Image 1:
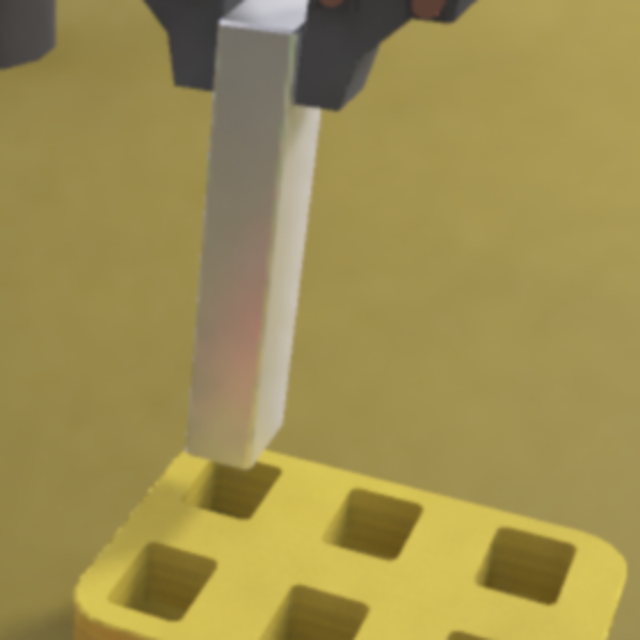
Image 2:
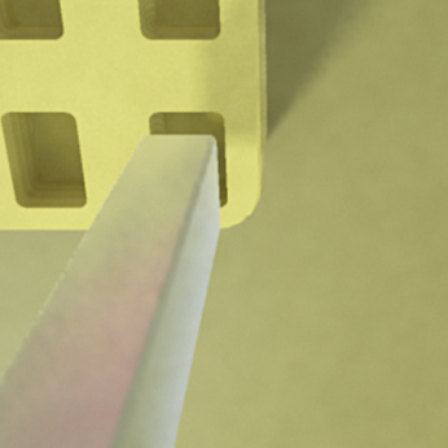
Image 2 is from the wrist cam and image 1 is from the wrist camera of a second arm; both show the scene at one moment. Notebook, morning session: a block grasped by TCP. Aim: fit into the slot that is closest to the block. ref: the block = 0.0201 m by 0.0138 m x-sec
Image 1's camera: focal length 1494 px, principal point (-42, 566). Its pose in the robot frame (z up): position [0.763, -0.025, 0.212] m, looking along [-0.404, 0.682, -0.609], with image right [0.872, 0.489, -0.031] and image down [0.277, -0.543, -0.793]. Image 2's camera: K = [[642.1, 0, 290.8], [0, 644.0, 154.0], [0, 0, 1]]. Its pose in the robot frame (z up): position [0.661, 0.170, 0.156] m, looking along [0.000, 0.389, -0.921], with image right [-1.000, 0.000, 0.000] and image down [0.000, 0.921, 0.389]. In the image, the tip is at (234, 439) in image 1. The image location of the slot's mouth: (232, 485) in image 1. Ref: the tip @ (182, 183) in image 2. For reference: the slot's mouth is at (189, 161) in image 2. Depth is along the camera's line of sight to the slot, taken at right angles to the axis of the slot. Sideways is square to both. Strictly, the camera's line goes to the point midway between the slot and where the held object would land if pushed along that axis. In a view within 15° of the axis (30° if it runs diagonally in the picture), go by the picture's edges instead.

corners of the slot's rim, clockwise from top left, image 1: (216, 450), (285, 468), (248, 522), (177, 502)
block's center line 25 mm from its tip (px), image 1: (245, 329)
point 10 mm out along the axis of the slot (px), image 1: (236, 444)
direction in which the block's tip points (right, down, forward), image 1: [0.03, 0.79, 0.61]
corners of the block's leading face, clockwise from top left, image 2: (144, 136), (213, 136), (217, 227), (153, 227)
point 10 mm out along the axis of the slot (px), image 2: (181, 182)
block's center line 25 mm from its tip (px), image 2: (156, 253)
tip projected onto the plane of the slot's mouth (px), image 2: (190, 159)
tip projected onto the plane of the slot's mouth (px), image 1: (229, 486)
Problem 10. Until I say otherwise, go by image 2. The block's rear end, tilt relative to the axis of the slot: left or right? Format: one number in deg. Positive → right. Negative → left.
0
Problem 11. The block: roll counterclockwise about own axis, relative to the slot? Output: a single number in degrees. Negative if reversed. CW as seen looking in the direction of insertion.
0
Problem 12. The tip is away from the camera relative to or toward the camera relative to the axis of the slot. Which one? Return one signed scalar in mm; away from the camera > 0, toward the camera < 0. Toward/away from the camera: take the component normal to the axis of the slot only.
-0.6
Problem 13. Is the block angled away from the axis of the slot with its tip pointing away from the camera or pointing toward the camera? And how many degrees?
0 degrees
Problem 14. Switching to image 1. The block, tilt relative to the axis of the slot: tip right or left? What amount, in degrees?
0 degrees
